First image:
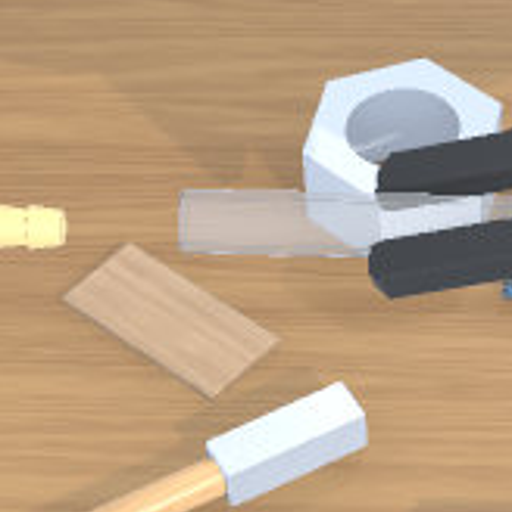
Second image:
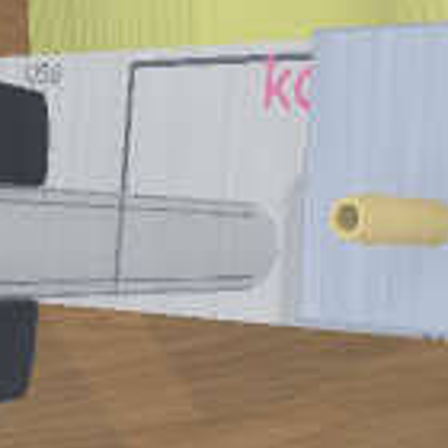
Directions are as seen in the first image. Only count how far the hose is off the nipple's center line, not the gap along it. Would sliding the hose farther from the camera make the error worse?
Yes

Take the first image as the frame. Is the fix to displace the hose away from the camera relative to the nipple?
No

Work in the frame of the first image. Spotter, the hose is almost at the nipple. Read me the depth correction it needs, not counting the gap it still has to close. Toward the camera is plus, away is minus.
+3.4 mm

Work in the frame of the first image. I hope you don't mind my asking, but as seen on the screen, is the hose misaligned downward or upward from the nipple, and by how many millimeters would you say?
Upward, 1.4 mm
